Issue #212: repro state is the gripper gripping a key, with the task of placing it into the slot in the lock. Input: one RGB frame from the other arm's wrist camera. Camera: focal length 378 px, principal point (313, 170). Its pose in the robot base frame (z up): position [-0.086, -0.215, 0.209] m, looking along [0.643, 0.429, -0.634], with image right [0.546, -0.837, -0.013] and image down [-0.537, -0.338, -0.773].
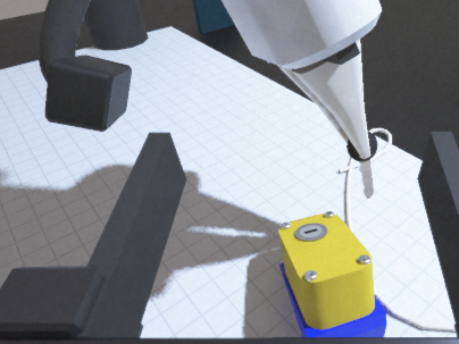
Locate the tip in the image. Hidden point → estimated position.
(368, 197)
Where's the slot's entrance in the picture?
(311, 231)
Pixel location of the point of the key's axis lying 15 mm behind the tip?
(365, 175)
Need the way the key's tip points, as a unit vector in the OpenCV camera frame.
[0.15, 0.95, 0.28]
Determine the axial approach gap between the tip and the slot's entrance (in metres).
0.010
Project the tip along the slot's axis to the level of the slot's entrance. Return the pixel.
(369, 211)
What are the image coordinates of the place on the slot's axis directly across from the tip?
(309, 216)
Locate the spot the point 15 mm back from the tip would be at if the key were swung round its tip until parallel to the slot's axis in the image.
(366, 176)
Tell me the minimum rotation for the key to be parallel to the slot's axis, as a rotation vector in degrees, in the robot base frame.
[5, -3, 0]
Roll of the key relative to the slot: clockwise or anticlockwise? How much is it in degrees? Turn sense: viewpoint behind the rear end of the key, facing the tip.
Hard to tell from this view: somewhere between 33 degrees clockwise and 7 degrees anticlockwise. A closer look or another angle would help.
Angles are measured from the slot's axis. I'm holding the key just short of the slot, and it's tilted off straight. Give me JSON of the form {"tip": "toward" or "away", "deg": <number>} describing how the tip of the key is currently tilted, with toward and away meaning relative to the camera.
{"tip": "toward", "deg": 6}
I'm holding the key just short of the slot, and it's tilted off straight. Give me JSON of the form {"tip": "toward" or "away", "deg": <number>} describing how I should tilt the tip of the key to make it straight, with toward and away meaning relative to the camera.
{"tip": "away", "deg": 6}
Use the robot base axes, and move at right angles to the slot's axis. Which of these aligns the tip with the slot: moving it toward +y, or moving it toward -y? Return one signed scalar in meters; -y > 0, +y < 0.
-0.022
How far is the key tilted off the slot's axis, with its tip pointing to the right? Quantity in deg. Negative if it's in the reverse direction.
2
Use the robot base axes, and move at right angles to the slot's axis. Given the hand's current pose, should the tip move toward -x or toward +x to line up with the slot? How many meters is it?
0.034 m -x
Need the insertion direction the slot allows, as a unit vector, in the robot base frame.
[-0.19, -0.24, -0.95]
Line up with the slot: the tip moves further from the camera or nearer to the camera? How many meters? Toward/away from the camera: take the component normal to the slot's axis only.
0.017 m nearer
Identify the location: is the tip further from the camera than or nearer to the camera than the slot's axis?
Further
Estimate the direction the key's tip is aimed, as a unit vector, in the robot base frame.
[-0.25, -0.32, -0.91]
